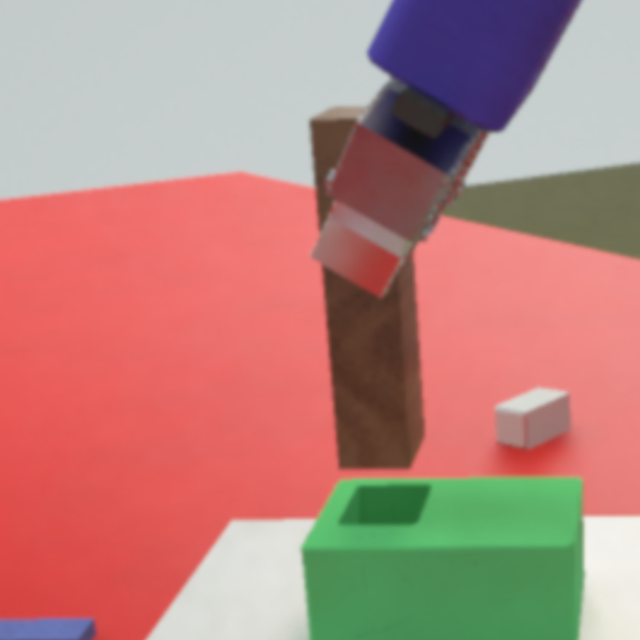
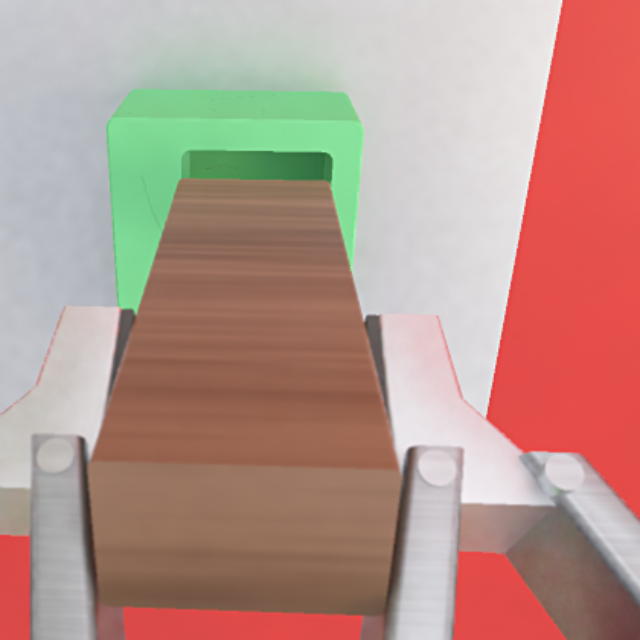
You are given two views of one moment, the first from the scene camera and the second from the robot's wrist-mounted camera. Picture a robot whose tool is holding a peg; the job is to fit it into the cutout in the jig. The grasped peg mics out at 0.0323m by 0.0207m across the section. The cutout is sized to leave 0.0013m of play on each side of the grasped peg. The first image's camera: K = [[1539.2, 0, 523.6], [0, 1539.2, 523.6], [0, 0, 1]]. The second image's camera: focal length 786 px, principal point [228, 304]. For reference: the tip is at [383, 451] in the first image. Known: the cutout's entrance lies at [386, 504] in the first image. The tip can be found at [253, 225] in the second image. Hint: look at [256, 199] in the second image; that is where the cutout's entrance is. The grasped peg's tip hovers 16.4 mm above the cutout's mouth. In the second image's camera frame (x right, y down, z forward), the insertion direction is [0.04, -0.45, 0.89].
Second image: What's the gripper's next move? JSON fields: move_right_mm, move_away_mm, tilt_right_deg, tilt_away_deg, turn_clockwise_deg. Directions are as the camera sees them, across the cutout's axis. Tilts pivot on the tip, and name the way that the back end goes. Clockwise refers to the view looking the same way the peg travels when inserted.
{"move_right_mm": 0.5, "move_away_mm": -0.3, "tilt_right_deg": 0, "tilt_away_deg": 0, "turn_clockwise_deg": 0}

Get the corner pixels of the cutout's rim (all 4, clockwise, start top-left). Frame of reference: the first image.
[357, 485], [433, 484], [417, 525], [336, 525]

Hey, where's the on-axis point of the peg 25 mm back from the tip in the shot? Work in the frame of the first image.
[377, 368]

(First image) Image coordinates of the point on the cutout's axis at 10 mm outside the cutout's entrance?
[383, 472]

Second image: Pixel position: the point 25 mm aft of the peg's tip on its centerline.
[251, 272]

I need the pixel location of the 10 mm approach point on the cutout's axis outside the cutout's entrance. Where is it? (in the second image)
[255, 214]

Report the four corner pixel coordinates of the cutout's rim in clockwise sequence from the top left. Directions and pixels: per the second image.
[181, 149], [333, 152], [327, 246], [183, 244]

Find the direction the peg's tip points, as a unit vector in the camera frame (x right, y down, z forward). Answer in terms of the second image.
[0.04, -0.45, 0.89]

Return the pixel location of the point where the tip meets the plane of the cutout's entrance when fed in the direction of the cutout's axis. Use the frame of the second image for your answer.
[253, 200]

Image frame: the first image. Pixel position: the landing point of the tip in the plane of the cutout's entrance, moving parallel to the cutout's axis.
[387, 504]
